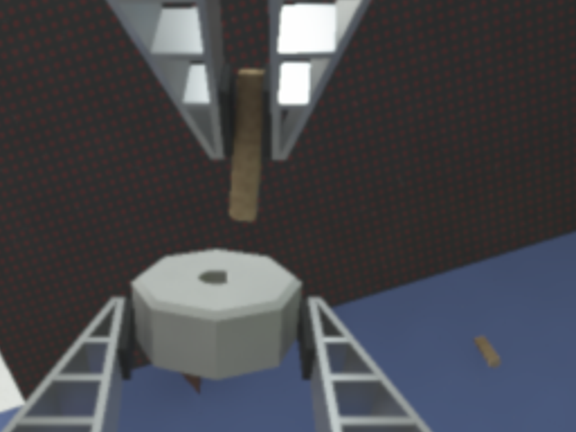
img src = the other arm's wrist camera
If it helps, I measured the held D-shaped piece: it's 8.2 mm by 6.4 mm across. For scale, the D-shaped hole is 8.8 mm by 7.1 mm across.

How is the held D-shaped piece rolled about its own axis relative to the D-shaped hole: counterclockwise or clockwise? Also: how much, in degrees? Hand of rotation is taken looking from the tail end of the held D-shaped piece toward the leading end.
Unclear from this view: somewhere between 18° clockwise and 13° counterclockwise. A closer look or another angle would help.
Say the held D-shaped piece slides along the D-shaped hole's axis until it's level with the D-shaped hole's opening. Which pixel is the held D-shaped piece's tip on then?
x=245, y=263
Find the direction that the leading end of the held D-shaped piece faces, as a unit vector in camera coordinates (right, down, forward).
[-0.05, 0.91, 0.42]
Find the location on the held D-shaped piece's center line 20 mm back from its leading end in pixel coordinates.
x=252, y=132
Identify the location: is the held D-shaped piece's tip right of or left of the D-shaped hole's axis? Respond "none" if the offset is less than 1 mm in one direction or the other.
right
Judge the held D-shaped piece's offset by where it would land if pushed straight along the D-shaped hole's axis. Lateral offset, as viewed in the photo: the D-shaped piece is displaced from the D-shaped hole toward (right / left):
Right
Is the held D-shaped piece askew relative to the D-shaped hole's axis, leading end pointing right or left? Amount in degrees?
3° left
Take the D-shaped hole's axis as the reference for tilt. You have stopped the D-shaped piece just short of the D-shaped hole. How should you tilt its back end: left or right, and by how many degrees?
Left, 3°
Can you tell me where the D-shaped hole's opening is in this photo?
x=216, y=276
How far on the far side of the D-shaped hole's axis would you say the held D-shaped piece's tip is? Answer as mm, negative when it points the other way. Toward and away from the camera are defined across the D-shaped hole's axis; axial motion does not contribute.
8.9
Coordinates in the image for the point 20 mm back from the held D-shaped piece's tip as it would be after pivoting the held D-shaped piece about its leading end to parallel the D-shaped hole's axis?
x=248, y=132
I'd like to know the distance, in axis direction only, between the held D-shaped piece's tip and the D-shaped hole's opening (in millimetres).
12.1
